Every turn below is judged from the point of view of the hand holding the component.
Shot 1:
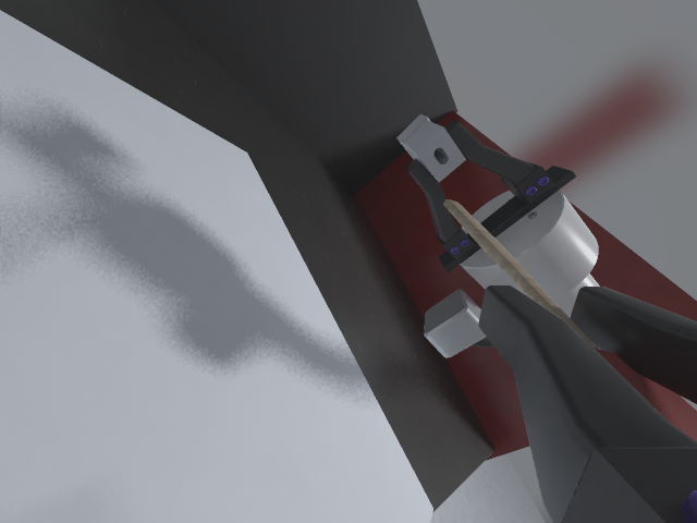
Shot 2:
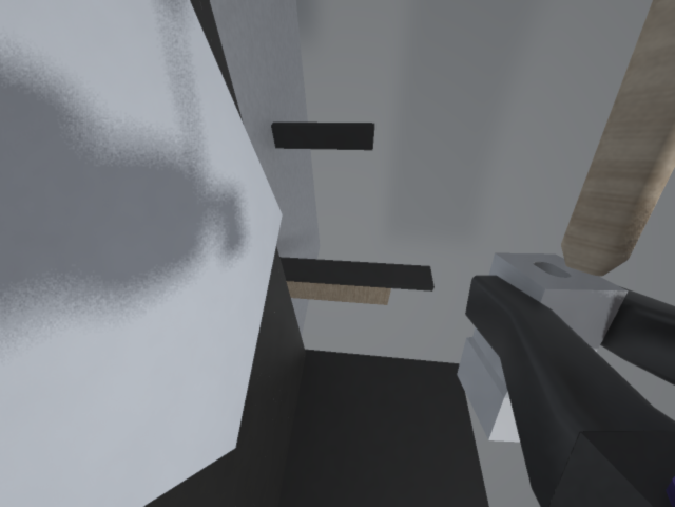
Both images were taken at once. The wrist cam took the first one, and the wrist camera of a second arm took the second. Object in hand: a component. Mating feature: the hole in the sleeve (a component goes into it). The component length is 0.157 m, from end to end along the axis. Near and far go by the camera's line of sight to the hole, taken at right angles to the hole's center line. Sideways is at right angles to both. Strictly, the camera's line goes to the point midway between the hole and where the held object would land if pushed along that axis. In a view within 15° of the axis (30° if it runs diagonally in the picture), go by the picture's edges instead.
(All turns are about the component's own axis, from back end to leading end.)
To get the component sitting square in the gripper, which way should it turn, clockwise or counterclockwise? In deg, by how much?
15° counterclockwise
